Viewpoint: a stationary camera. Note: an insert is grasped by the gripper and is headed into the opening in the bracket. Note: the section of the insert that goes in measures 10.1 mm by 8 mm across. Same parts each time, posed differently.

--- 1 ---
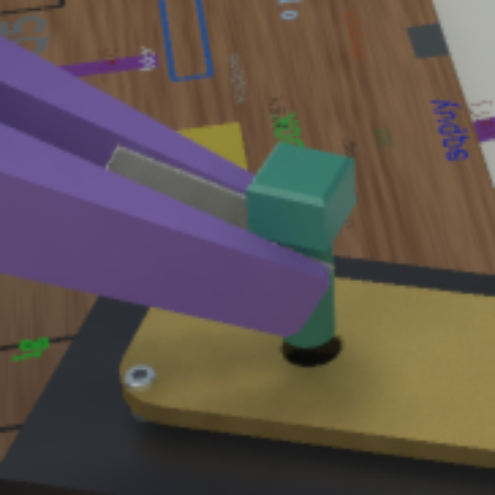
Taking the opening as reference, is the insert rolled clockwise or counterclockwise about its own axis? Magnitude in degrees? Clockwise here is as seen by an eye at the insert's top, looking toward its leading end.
clockwise, 5 deg

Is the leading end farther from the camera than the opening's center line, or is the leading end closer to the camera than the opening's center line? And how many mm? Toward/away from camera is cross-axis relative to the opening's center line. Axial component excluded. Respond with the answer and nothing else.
farther, 0.1 mm

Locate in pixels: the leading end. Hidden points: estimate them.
(307, 331)

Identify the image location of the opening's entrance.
(311, 345)

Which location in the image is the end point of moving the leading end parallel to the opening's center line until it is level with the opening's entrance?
(309, 345)

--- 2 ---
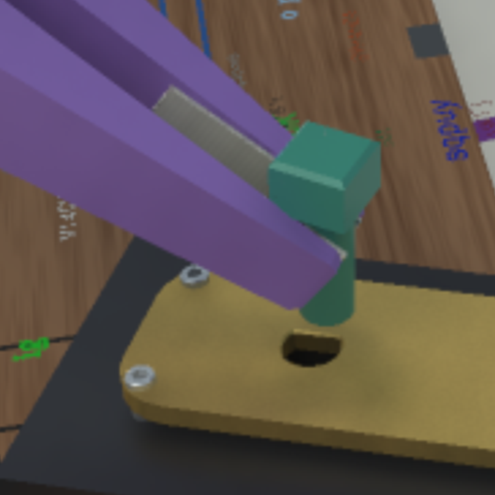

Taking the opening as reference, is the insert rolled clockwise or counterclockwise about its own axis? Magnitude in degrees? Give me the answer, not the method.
clockwise, 10 deg

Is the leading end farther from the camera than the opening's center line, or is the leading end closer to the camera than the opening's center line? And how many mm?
farther, 1.7 mm

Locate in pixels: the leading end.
(327, 310)

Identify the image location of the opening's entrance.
(311, 345)

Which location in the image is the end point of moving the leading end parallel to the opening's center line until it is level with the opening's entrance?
(330, 336)

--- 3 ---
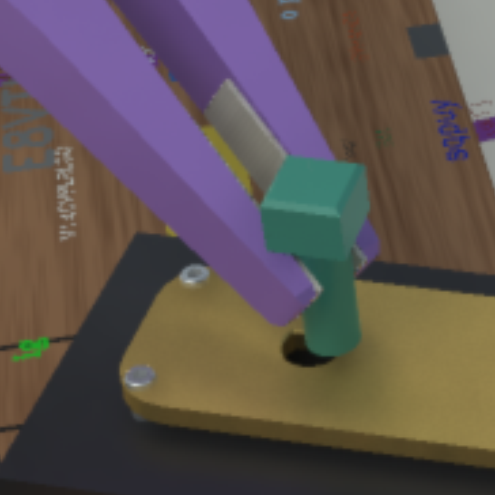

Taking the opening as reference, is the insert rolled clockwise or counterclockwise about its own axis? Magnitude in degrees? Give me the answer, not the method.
clockwise, 1 deg

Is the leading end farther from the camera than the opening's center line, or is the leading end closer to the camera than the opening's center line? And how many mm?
closer, 1.9 mm

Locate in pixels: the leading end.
(333, 340)

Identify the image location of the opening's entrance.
(311, 345)

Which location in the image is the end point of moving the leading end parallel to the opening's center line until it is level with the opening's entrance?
(334, 349)

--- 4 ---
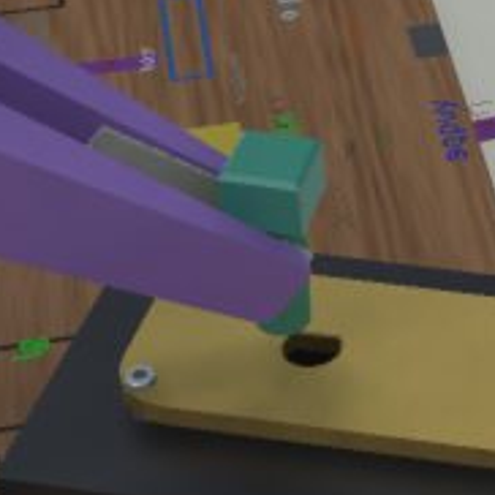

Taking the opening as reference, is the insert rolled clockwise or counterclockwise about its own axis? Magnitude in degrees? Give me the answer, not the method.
counterclockwise, 1 deg

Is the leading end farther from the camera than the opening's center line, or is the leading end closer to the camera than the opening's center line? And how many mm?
closer, 1.0 mm

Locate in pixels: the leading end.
(283, 320)

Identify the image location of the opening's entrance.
(311, 345)

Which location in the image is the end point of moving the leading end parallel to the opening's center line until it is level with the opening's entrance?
(287, 351)

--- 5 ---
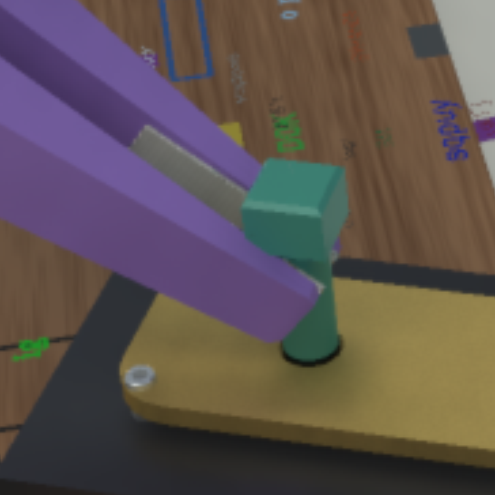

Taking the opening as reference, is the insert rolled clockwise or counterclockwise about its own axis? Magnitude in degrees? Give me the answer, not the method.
0 deg

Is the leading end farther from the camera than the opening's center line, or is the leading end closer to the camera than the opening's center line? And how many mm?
0.0 mm

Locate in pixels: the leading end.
(311, 344)

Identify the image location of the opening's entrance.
(311, 345)

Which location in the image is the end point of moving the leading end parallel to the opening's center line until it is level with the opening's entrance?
(311, 345)

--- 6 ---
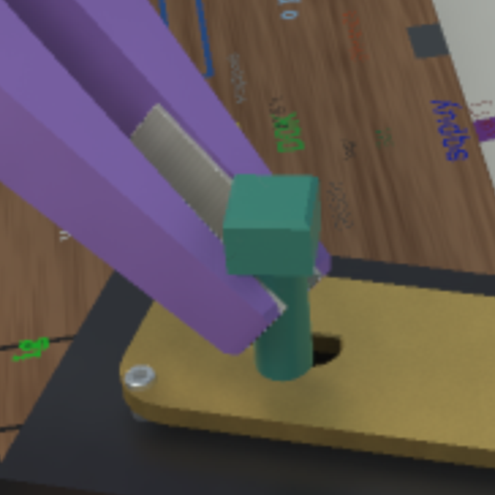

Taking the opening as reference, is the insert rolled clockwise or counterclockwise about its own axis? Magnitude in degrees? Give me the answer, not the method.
counterclockwise, 11 deg

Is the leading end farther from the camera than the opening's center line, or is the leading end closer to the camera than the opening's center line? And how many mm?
closer, 12.0 mm

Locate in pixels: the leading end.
(284, 364)

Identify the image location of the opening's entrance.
(311, 345)

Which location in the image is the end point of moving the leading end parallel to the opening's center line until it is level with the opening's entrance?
(288, 393)

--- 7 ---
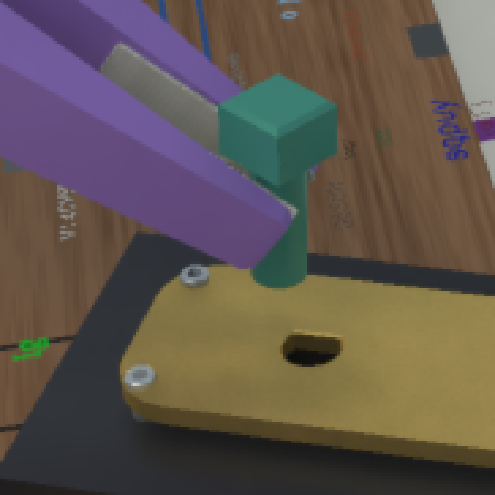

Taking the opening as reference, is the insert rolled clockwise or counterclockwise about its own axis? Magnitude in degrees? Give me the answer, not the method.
clockwise, 27 deg

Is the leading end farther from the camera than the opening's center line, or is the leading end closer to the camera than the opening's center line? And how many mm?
farther, 4.0 mm

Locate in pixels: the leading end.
(279, 274)

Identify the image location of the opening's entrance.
(311, 345)

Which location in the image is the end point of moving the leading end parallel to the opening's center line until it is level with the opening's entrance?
(286, 334)
